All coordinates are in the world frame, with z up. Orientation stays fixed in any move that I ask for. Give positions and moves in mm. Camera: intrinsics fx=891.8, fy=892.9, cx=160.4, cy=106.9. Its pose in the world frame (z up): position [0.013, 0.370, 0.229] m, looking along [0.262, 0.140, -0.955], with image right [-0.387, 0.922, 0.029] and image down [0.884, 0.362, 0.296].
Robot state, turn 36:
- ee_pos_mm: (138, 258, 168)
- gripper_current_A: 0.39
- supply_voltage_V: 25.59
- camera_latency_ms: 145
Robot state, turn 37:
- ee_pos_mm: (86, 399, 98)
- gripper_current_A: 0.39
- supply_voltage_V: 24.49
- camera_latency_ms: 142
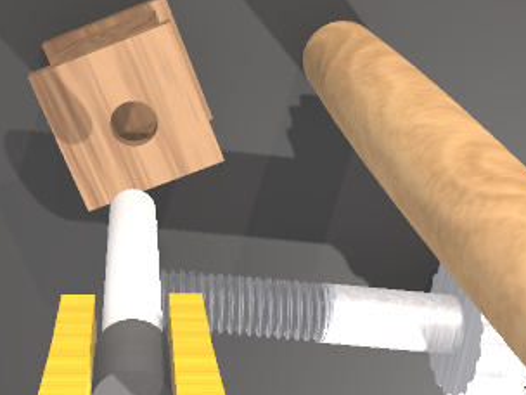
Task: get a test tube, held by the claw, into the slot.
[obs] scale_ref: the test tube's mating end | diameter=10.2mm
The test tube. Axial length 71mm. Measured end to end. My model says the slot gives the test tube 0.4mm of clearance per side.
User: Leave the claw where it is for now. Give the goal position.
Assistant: (86, 399, 98)
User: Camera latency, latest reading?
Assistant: 142 ms
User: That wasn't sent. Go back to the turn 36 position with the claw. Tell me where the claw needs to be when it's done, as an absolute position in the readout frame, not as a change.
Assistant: (138, 258, 168)
